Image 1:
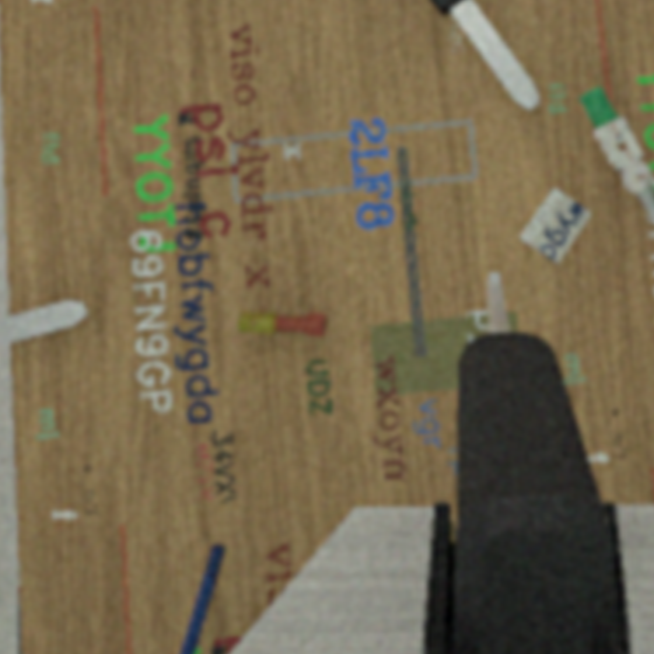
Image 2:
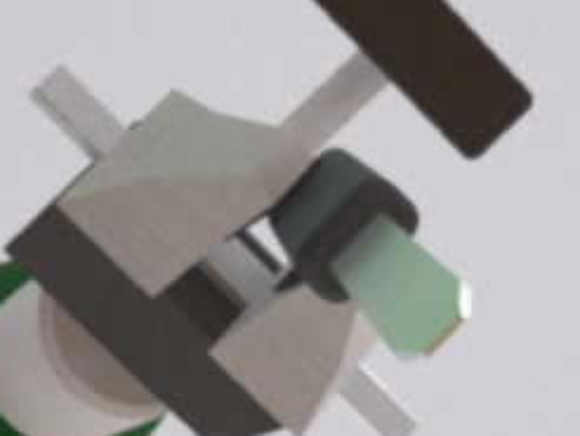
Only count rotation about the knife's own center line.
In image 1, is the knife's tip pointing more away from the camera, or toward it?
Away
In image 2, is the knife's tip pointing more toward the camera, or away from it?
Toward
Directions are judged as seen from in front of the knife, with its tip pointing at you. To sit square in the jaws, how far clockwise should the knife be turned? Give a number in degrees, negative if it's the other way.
2
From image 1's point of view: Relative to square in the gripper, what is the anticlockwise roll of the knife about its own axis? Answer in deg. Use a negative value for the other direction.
-2
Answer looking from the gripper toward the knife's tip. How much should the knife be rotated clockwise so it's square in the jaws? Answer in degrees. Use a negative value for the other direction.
-2
